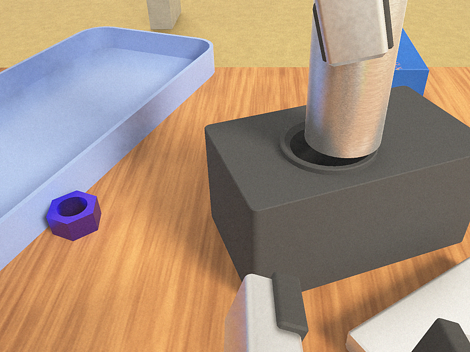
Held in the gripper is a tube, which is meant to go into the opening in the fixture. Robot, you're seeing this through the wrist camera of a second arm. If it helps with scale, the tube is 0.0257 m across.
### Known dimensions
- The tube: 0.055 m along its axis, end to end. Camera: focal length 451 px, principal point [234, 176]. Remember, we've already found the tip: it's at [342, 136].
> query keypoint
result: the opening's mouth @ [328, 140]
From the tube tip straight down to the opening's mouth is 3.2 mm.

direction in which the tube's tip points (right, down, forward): [0.04, 0.80, 0.60]

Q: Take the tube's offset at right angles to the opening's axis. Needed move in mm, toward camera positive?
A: -2 mm

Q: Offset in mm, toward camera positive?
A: 2 mm

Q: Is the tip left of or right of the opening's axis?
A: right

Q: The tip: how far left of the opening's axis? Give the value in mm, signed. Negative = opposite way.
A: -5
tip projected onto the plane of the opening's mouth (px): [341, 144]
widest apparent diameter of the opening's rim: 77 px
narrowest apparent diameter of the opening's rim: 40 px
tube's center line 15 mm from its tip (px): [347, 97]

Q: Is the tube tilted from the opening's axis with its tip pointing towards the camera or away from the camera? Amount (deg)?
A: 0°

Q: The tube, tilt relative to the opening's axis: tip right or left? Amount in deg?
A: 0°
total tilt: 0°
